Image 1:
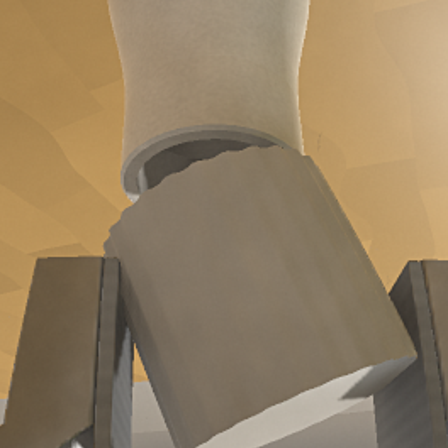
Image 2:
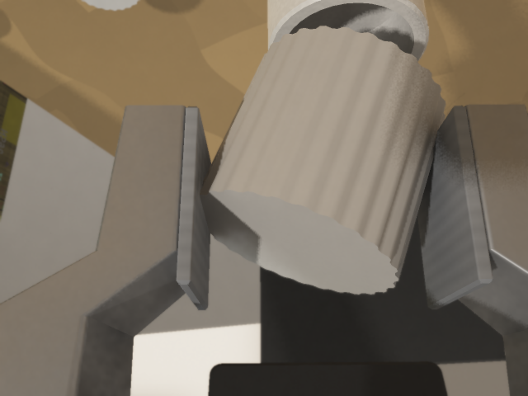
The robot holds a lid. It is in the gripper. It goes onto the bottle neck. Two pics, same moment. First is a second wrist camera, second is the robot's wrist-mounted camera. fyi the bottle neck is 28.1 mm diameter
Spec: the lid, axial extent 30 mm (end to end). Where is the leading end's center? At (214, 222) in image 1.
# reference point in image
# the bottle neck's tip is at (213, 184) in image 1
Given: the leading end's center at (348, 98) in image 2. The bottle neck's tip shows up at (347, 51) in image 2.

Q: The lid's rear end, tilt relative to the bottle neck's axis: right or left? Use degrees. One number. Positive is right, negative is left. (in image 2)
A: -20.9
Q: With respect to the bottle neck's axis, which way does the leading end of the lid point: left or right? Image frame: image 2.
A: right
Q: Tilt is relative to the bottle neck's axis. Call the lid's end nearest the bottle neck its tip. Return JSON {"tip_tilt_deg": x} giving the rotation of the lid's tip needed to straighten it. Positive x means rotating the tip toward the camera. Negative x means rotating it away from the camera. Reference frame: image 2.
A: {"tip_tilt_deg": 4.6}
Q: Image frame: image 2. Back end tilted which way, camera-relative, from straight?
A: Toward the camera.
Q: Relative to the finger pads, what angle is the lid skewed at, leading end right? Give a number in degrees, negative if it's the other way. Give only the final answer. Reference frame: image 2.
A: 21.3
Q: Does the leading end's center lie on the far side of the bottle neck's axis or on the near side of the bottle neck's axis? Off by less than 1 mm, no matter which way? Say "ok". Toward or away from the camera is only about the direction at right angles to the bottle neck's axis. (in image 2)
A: far side
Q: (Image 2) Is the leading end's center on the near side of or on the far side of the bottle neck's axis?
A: far side
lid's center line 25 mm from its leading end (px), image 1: (287, 381)
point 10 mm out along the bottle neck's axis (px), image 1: (214, 242)
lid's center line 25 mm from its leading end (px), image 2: (301, 221)
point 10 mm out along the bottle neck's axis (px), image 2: (351, 98)
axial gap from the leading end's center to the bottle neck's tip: 8 mm
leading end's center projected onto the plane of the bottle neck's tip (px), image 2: (345, 61)
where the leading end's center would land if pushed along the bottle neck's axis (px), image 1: (213, 175)
